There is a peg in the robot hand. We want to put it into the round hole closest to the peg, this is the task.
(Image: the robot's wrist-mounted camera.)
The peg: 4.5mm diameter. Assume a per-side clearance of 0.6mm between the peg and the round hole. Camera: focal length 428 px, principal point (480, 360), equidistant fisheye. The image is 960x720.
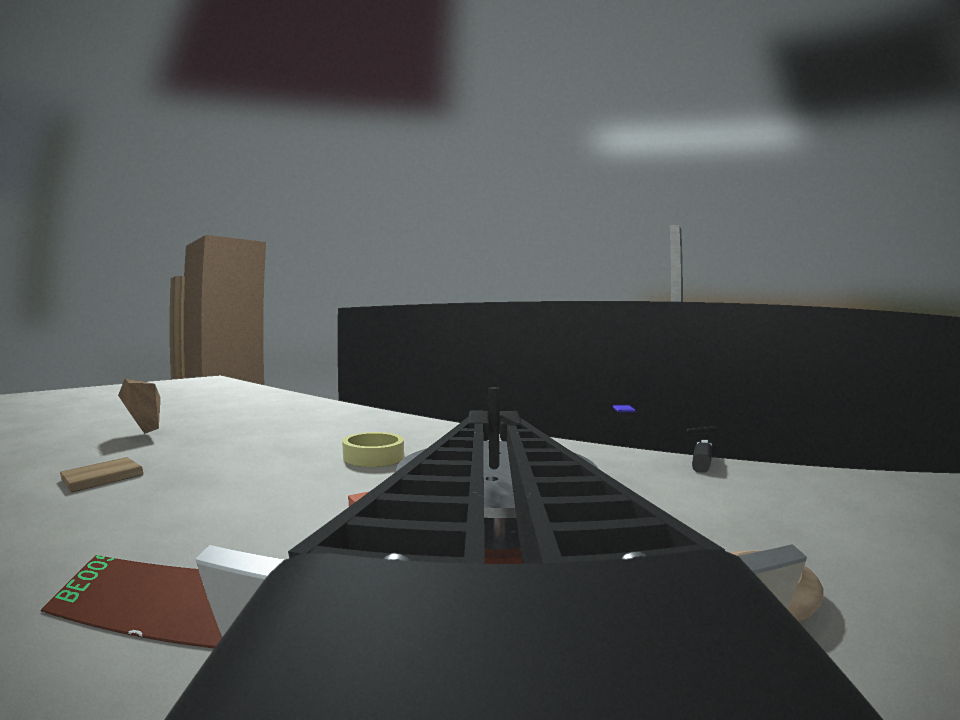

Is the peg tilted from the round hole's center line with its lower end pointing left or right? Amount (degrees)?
1.4° right
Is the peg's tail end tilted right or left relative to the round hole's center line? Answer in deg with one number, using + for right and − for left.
-1.4
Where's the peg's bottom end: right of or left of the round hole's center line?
Right
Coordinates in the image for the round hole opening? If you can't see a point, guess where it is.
(491, 478)
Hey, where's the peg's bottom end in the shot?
(494, 469)
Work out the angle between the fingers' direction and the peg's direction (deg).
93.2
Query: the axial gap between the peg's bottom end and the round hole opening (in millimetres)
4
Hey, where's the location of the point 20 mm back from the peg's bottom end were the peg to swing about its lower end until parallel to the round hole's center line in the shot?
(495, 423)
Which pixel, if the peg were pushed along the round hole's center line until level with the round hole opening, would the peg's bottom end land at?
(493, 478)
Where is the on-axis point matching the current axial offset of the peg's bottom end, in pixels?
(492, 469)
